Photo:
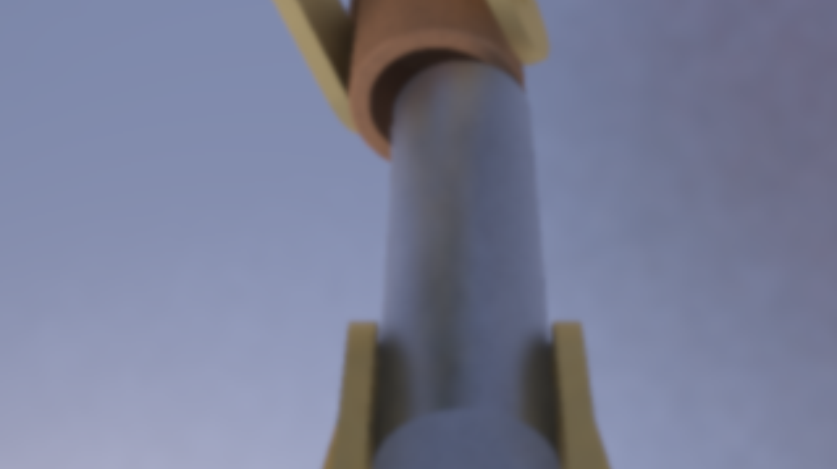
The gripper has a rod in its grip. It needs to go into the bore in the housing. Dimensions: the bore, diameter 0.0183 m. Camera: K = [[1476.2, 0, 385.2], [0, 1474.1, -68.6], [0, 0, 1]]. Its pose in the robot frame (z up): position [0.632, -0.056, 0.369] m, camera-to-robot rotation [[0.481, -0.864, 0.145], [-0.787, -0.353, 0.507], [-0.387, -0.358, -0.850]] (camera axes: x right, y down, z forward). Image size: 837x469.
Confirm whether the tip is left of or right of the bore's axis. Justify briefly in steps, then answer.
Tip at (462, 118), bore at (437, 105)
Gap along the axis ≈ 2.0 mm
Pushed straight in, it lands at (462, 110)
Its miss has a component of 25.1 px right
Scale that way ≈ 7.57 px/mm
Offset = 25.1 / 7.57 = 3.3 mm
So: right

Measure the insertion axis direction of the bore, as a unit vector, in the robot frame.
[0.55, 0.58, -0.60]

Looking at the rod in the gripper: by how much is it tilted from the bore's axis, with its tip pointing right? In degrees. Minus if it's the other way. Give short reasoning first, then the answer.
Tip at (462, 118)
50 mm back along its center line: (465, 405)
If it were straight, that would be at (465, 405)
The difference has a component of 0.0 px left
At about 9.89 px/mm, that's 0.0 / 9.89 = 0.0 mm
Its tail end leans asin(0.0 / 50) = 0° that way
So: 0

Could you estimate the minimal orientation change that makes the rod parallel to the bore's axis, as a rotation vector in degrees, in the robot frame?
[0, 0, 0]

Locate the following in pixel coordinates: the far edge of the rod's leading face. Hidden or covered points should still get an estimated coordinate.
(462, 174)

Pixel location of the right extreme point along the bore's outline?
(506, 105)

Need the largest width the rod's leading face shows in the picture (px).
138

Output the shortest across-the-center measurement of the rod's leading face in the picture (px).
113

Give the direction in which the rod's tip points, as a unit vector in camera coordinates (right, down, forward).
[0.04, -0.47, 0.88]

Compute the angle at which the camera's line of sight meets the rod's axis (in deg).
35
